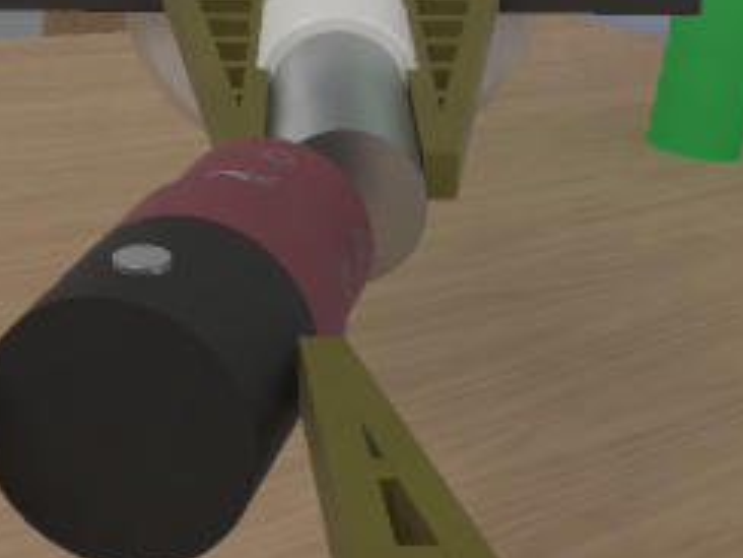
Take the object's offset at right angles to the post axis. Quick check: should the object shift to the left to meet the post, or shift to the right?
It should shift to the right.
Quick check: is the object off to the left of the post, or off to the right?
It's off to the left.
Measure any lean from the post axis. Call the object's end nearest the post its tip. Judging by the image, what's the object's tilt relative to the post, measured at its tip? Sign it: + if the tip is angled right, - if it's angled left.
14.4°
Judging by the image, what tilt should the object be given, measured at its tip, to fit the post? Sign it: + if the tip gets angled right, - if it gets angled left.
-14.4°
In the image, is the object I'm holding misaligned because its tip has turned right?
Yes
